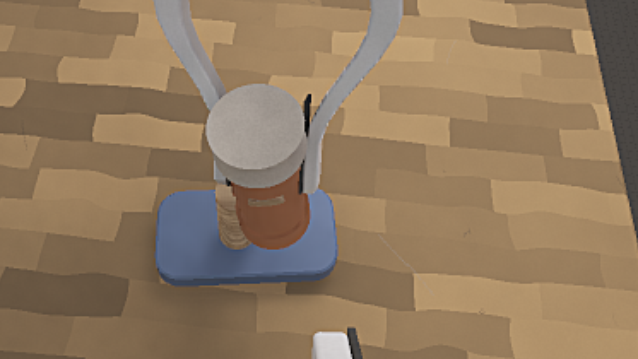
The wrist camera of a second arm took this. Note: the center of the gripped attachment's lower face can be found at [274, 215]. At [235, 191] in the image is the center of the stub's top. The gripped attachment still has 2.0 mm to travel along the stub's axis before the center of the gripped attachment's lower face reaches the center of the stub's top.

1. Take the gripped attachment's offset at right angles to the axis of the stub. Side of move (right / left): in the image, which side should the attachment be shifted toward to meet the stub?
Left

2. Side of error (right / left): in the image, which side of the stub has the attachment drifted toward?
Right

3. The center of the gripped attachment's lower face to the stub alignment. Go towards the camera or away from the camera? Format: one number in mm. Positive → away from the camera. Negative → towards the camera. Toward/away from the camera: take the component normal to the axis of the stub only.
11.2

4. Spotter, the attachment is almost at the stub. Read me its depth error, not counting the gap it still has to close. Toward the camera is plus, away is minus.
+11.2 mm

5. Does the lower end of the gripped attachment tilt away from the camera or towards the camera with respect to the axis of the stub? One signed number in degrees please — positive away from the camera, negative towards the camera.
1

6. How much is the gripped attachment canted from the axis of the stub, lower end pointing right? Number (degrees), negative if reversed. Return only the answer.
6

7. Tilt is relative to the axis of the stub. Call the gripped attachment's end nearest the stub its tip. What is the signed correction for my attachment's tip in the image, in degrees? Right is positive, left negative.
-6°

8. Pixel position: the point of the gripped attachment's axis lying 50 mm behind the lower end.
[261, 152]

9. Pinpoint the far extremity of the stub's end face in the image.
[235, 173]

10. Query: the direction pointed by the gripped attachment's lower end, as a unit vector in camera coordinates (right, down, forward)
[0.08, 0.60, 0.80]

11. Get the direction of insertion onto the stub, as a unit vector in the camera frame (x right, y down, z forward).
[-0.03, 0.61, 0.79]

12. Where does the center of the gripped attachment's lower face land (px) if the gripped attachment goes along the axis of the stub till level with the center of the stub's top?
[274, 217]
